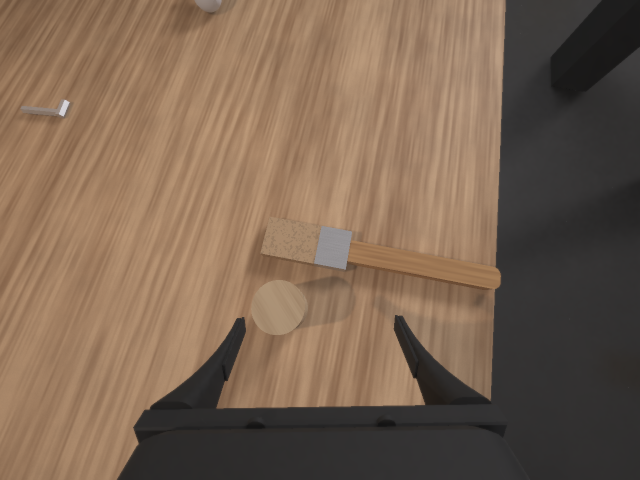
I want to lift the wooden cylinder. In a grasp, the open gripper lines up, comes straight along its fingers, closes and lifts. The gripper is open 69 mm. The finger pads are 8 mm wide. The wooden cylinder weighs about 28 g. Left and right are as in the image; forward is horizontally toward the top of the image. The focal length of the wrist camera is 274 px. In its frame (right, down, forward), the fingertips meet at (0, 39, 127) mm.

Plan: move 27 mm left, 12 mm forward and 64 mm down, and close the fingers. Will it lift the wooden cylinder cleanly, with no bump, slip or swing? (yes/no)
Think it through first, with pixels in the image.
Open fingertips: (232, 302) and (330, 301)
Their height above the table: 35 mm
Way in: clear.
The fingers overlap it by 19 mm from their tips.
Width at the pads: 34 mm
Once gripped, the pads press on it head-on.
Weight: about 28 g
Center of mass: (282, 307)
The pads can hold that.
Answer: yes
